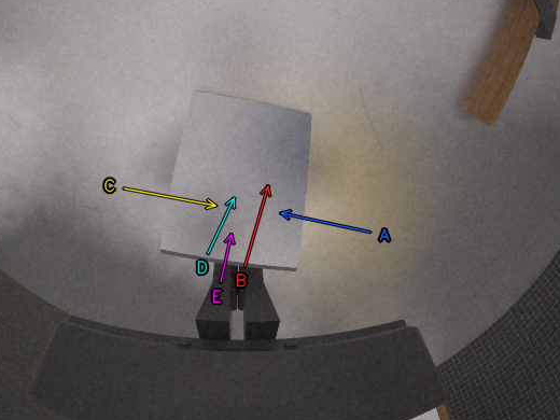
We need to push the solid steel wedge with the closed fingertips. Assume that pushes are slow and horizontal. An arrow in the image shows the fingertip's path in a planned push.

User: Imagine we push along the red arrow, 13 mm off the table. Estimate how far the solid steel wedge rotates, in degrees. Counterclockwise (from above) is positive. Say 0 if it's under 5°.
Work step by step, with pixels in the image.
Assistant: The push goes from (244, 266) to (268, 186).
In the image, it goes mostly up.
The center of mass is at (238, 184).
The push's line passes right of the center of mass.
Pushing up, right of the center of mass, turns it counterclockwise.
Answer: 28
